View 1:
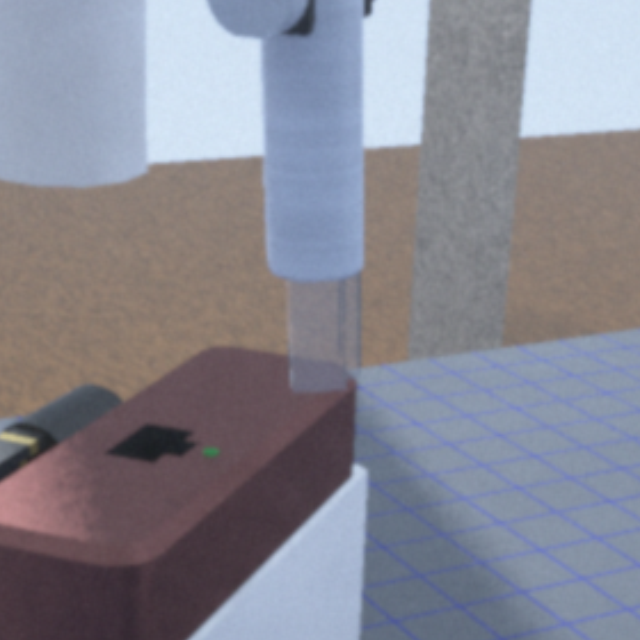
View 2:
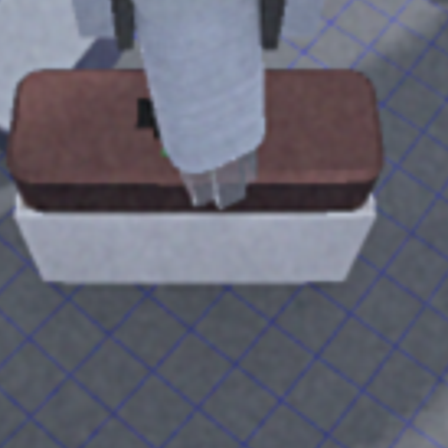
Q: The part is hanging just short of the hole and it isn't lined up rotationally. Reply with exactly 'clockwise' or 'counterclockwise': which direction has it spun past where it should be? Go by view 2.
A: counterclockwise
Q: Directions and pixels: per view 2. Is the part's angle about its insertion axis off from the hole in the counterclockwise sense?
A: Yes.
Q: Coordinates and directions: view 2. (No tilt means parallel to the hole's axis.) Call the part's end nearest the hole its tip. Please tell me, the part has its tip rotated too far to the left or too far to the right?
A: Too far to the right.
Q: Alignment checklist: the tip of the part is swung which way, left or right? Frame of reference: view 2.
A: right
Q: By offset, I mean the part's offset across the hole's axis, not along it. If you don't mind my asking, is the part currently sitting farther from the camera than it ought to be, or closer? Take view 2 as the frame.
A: closer
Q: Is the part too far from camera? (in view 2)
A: No
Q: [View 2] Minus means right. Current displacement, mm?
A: -9.6 mm
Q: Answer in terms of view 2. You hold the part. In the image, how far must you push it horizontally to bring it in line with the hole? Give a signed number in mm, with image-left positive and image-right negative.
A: +9.6 mm
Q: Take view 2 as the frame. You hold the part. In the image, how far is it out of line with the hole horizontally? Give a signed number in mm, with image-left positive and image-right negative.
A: -9.6 mm
